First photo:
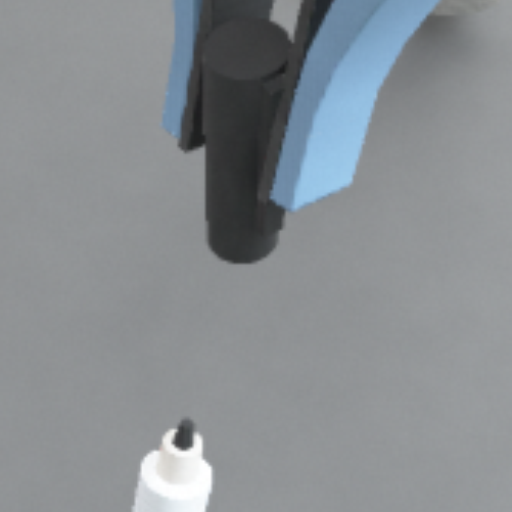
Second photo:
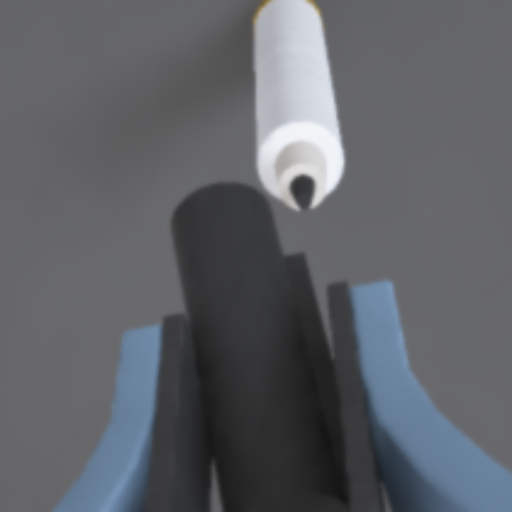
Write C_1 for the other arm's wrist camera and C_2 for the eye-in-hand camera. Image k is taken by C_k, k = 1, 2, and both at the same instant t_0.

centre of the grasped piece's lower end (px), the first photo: (242, 236)
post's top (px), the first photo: (187, 423)
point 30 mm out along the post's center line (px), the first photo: (214, 297)
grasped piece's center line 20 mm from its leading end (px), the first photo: (244, 160)
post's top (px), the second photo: (304, 202)
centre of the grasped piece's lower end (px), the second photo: (221, 220)
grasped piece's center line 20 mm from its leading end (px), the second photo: (248, 345)
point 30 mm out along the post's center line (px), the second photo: (313, 305)
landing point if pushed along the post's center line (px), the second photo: (224, 118)
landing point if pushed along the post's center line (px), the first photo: (213, 367)

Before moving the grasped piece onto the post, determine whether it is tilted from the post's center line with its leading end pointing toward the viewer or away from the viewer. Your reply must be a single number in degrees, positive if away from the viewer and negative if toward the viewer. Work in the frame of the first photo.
18

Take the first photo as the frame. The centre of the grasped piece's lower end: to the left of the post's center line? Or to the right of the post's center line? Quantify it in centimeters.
0.26 cm right

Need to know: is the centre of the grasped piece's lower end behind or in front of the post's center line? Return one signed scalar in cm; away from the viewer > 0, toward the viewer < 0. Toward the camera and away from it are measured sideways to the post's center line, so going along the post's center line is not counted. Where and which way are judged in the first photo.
1.75

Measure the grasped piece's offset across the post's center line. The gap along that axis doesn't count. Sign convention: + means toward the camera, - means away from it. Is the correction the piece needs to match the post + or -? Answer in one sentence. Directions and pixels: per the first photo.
The correction is +.

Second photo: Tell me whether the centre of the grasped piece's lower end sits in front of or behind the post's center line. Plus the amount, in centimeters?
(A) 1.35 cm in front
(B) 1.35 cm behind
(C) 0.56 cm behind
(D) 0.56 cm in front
A
